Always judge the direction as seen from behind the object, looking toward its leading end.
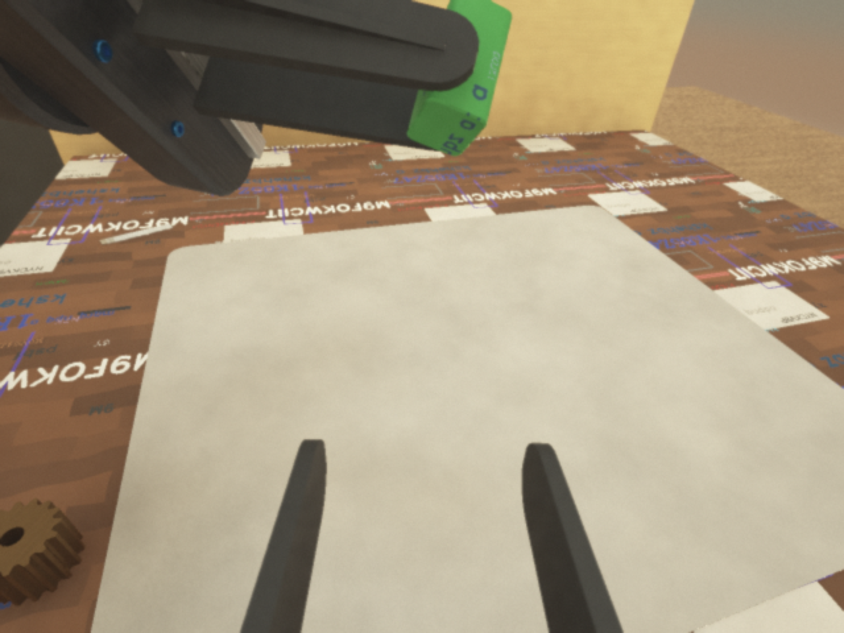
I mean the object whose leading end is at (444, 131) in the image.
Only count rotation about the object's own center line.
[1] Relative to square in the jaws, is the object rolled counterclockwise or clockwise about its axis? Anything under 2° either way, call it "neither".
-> counterclockwise
